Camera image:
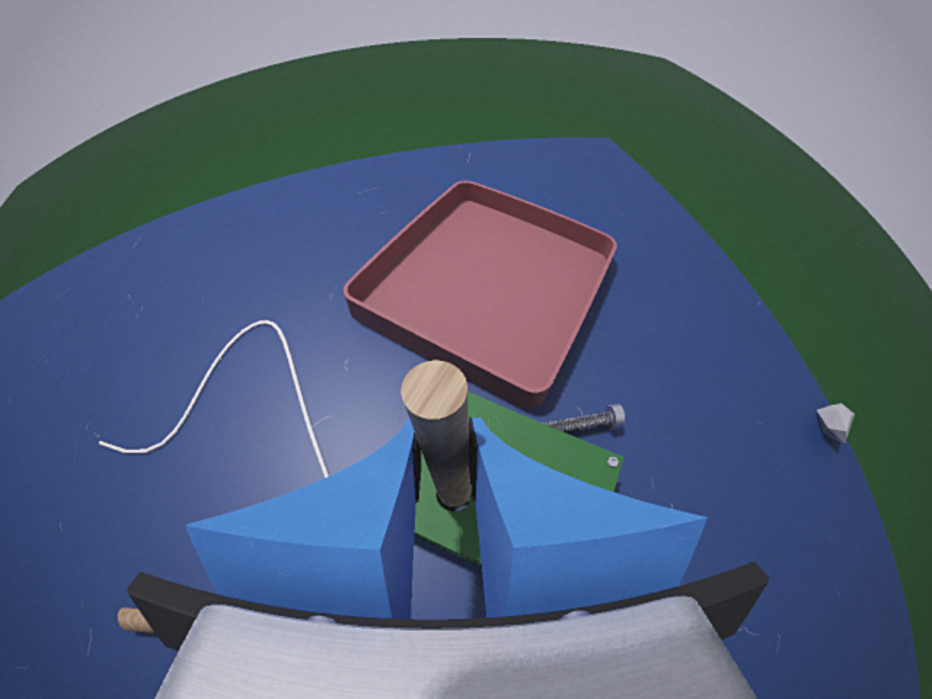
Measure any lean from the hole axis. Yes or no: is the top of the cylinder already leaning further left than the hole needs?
yes

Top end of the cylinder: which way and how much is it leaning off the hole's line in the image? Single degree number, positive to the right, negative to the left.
-3°
